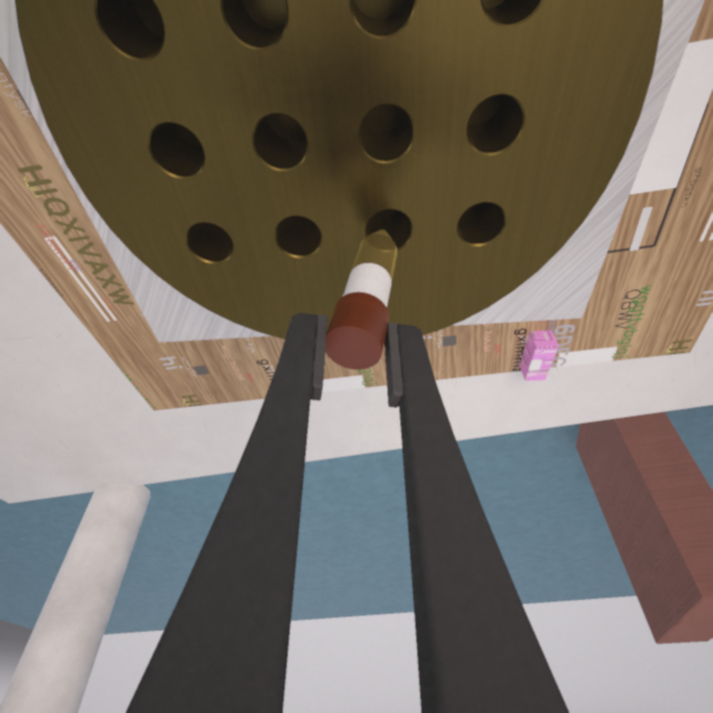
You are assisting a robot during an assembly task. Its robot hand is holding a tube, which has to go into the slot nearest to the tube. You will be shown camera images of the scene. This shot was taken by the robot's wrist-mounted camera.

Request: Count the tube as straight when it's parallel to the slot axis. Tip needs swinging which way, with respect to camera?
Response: Toward the camera.
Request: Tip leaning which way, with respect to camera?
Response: Away from the camera.
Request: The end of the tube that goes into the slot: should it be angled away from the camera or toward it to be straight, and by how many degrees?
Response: Toward the camera, 2.1°
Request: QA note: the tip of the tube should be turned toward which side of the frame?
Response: Left
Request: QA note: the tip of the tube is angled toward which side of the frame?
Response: Right
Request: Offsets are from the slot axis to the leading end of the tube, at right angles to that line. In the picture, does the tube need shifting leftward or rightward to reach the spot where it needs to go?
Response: It needs shifting rightward.
